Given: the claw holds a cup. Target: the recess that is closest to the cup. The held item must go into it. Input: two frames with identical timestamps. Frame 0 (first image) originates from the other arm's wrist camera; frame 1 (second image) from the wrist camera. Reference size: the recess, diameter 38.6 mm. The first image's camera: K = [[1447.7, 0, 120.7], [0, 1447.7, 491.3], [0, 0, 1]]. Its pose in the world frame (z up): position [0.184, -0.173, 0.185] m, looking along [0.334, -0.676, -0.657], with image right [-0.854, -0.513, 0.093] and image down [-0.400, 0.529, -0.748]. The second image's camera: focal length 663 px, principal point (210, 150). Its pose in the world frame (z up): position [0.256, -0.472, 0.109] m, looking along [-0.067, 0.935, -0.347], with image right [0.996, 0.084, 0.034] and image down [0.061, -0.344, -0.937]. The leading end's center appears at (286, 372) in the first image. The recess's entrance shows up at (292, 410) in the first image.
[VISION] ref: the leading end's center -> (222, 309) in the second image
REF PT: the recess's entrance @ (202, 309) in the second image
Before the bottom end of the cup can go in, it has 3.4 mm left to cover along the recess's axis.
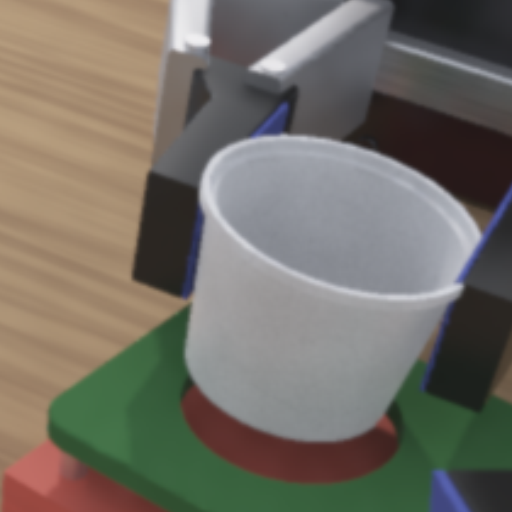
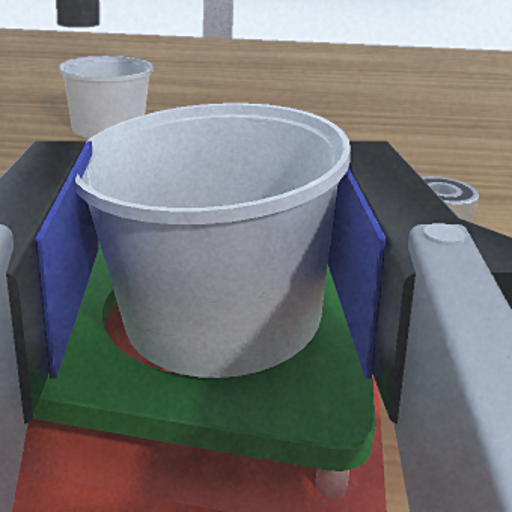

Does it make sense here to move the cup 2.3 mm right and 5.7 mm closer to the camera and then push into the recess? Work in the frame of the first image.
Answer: No. Swing the cup's top 7° left, pivoting on its leading end. Then make that move, and guide it straight in.
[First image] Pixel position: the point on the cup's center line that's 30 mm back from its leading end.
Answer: (339, 225)
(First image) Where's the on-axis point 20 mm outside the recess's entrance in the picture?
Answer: (313, 312)
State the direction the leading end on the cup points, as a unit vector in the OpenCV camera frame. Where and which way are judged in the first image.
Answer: [-0.20, 0.72, 0.66]
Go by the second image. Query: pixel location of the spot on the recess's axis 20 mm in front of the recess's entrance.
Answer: (206, 216)
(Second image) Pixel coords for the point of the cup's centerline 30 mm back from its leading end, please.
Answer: (210, 160)
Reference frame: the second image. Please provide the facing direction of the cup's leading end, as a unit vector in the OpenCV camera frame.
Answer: [0.08, 0.92, 0.38]
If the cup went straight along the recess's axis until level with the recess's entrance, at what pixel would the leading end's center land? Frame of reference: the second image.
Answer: (221, 325)
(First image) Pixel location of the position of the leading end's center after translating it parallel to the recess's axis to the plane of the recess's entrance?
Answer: (283, 388)
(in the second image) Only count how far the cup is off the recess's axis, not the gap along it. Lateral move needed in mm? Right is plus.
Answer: -3.7 mm
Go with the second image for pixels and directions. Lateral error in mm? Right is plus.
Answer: 3.7 mm
